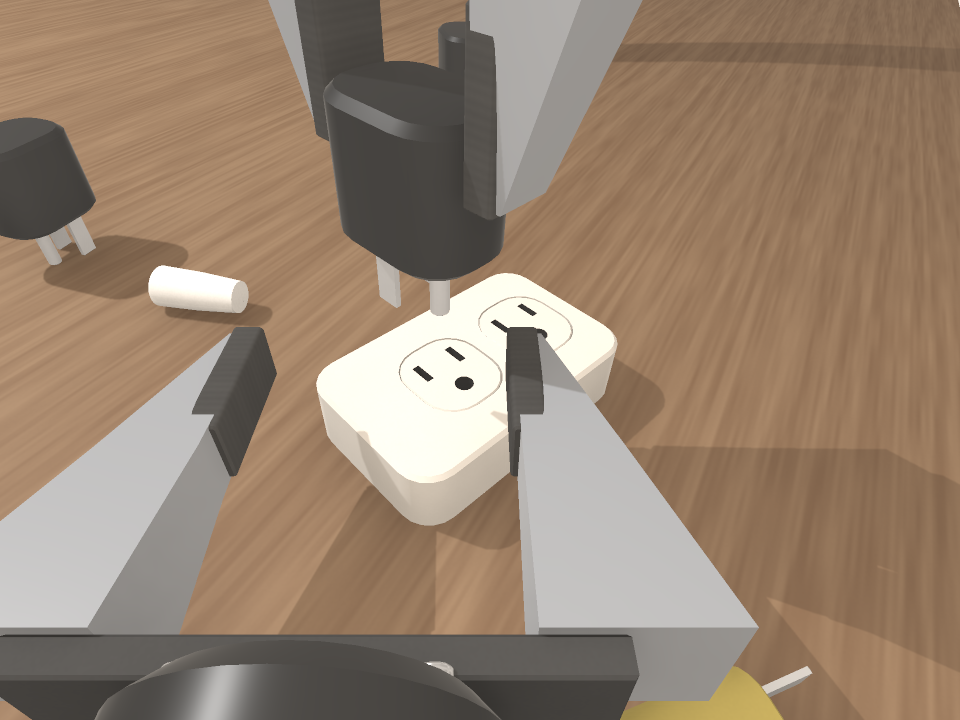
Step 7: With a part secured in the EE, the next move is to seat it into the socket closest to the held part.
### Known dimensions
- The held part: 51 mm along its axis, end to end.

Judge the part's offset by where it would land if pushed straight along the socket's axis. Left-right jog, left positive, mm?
-7.0 mm
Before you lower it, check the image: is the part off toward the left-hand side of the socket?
Yes
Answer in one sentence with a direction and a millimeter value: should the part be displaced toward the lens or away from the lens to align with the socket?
It should be displaced 5.9 mm away from the lens.
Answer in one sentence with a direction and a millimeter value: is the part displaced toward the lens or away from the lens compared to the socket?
It is displaced 5.9 mm toward the lens.
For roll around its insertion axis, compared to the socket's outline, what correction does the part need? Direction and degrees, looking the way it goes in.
Clockwise 3°
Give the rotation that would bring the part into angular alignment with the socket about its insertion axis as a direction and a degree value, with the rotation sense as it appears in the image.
clockwise 3 deg
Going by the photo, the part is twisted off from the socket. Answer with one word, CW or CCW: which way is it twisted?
CCW
